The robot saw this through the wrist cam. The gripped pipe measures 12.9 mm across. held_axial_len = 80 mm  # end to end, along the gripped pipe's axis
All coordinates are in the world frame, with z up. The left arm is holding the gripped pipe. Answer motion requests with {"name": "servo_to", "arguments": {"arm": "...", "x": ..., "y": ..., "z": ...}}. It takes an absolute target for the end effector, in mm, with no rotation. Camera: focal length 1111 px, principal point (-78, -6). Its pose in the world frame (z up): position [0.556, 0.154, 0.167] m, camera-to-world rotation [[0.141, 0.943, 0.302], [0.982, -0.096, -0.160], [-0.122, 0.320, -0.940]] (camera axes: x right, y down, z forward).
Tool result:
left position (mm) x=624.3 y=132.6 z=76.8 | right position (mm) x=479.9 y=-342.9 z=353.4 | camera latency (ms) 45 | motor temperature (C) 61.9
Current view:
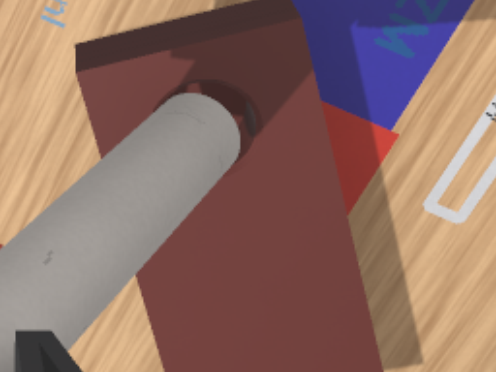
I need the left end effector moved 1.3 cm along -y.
{"name": "servo_to", "arguments": {"arm": "left", "x": 624.3, "y": 119.6, "z": 76.8}}

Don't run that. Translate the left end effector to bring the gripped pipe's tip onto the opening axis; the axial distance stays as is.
{"name": "servo_to", "arguments": {"arm": "left", "x": 626.1, "y": 134.2, "z": 76.8}}
